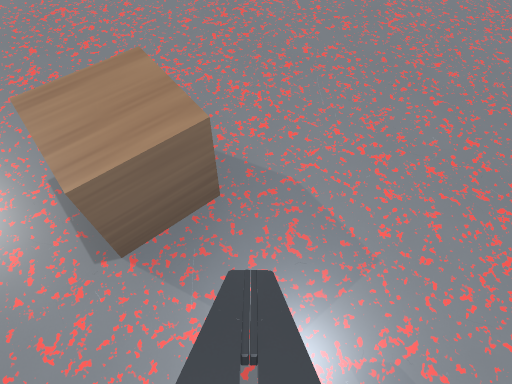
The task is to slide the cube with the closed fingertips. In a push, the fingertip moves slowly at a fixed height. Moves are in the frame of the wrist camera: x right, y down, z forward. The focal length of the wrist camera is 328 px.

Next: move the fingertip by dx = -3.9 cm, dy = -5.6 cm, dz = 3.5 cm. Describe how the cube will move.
It slides, and turns counterclockwise by about 20° (seen from above).

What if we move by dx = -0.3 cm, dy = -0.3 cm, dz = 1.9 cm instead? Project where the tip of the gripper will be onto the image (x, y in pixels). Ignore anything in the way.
(244, 254)

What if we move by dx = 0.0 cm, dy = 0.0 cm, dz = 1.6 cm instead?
(251, 264)
